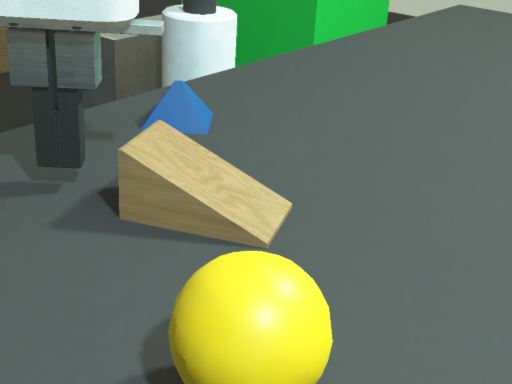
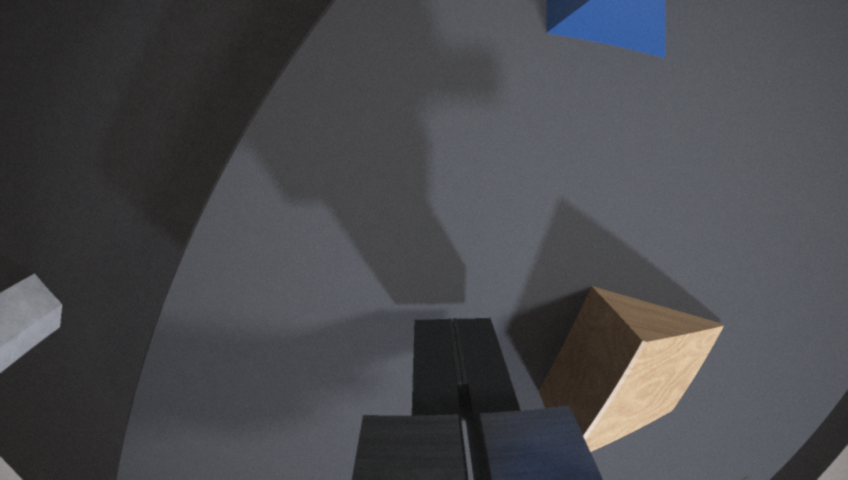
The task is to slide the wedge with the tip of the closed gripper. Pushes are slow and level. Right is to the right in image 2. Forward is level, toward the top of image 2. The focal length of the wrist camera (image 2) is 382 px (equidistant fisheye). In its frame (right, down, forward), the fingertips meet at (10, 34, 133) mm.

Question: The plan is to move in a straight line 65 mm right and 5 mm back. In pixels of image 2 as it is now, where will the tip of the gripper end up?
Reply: (614, 338)

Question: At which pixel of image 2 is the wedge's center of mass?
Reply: (633, 371)

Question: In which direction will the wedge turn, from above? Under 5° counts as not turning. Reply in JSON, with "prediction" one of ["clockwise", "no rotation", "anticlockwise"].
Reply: {"prediction": "clockwise"}
